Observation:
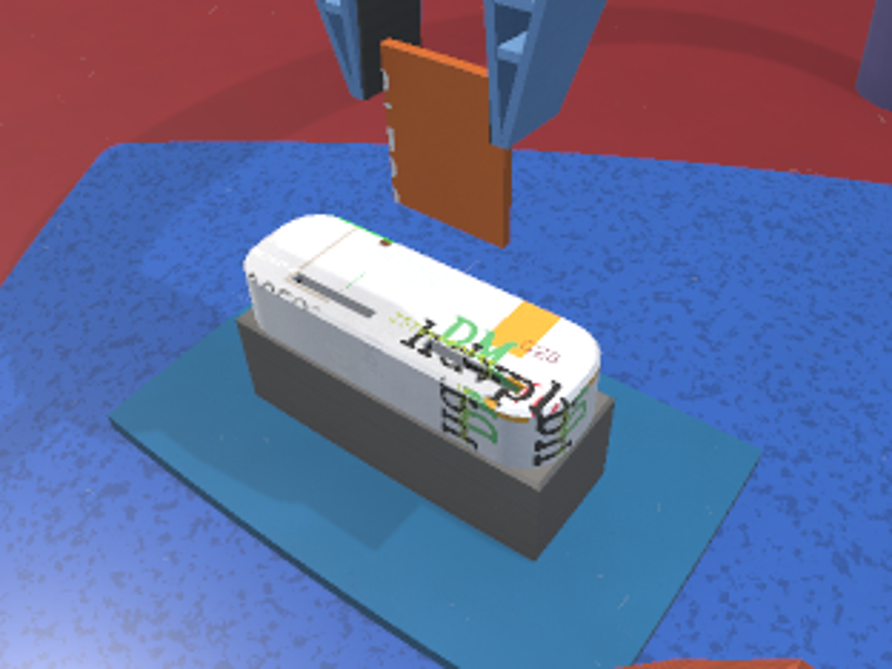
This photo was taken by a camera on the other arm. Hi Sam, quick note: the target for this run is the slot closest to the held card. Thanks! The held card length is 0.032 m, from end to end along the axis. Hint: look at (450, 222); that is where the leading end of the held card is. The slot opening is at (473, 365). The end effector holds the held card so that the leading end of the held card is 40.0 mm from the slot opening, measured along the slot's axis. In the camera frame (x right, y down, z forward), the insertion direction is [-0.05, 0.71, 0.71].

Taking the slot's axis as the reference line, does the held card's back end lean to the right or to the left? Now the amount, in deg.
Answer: 1° left
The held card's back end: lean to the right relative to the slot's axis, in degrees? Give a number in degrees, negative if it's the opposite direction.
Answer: -1
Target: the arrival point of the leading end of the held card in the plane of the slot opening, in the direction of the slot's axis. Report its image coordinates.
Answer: (455, 382)
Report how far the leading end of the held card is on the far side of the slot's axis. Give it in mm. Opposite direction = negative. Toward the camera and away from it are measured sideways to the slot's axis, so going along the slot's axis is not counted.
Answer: -5
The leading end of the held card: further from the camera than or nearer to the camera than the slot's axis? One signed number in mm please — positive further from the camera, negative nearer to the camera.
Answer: -5
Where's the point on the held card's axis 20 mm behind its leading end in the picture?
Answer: (446, 124)
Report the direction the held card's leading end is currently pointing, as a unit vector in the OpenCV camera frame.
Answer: [-0.04, 0.67, 0.74]
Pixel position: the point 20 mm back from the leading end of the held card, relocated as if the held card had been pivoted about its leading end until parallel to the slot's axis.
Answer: (448, 121)
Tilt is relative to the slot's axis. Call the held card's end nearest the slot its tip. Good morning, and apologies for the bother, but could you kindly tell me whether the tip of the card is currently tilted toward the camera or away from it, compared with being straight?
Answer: Away
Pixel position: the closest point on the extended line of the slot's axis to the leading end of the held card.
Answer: (471, 205)
